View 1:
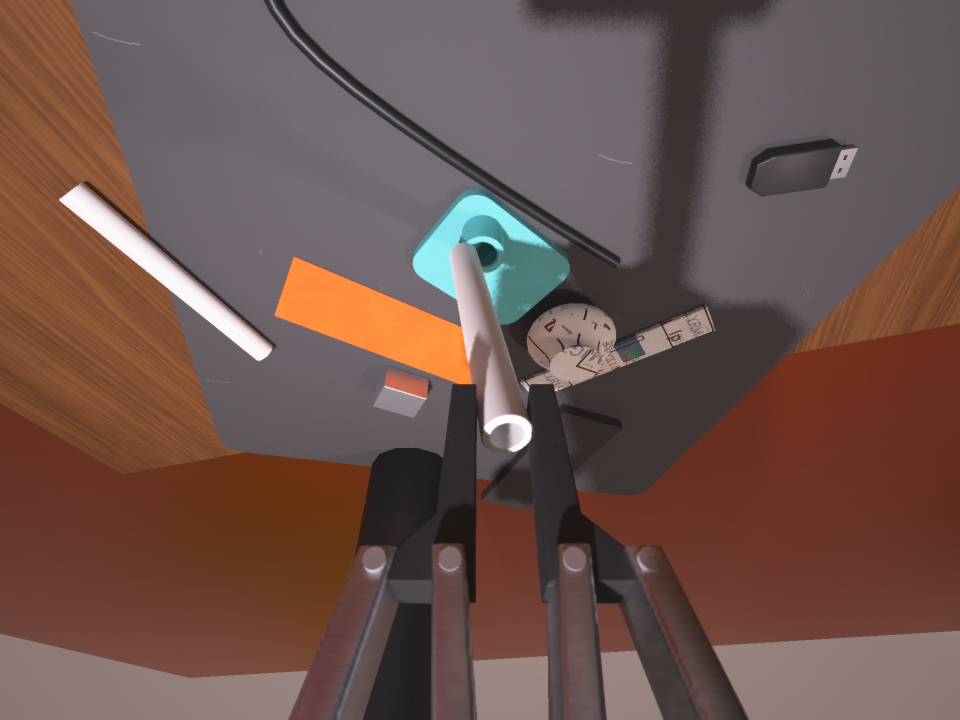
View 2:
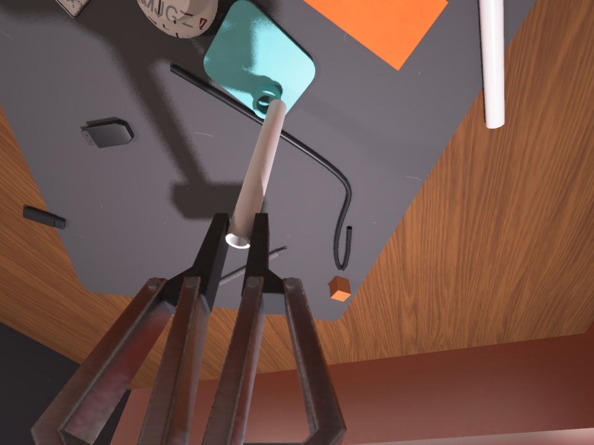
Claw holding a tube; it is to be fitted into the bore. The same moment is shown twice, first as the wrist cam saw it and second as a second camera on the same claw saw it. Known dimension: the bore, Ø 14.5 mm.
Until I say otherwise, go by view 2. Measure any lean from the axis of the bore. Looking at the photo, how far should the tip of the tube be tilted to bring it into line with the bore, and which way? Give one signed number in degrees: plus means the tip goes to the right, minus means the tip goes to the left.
-4°

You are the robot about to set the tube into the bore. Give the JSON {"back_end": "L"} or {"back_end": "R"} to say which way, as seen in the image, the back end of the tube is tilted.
{"back_end": "L"}

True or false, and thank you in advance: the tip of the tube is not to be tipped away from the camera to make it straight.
False

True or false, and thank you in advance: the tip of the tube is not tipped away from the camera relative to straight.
True
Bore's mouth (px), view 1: [482, 255]
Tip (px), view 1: [463, 256]
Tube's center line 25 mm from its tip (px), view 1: [468, 276]
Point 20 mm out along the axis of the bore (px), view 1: [482, 279]
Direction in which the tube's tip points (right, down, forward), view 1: [-0.12, -0.56, 0.82]
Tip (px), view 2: [277, 107]
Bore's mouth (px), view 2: [266, 105]
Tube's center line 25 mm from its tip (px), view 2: [272, 126]
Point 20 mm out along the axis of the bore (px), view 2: [263, 114]
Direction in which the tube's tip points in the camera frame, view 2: [0.12, -0.79, 0.60]
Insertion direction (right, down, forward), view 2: [0.00, -0.65, 0.76]
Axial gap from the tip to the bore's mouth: 1.8 mm
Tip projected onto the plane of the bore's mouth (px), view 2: [278, 106]
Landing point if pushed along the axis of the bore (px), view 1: [463, 254]

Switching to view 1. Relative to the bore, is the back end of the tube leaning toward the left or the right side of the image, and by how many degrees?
Toward the right side, 7 degrees

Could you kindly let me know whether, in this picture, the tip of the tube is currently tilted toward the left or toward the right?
The tip is tilted toward the left.

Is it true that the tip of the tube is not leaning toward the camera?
Yes

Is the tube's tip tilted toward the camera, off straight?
No.
